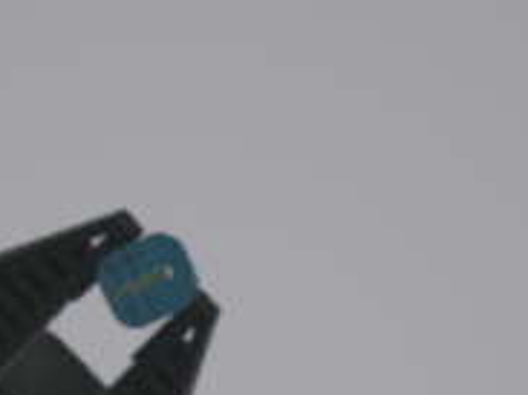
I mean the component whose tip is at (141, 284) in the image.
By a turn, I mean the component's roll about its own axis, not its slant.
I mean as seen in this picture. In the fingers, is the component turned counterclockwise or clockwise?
Clockwise

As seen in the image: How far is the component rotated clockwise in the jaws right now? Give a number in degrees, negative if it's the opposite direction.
+19

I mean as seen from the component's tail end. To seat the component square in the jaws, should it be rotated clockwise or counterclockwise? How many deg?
19 deg clockwise

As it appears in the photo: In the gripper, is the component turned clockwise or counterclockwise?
Clockwise
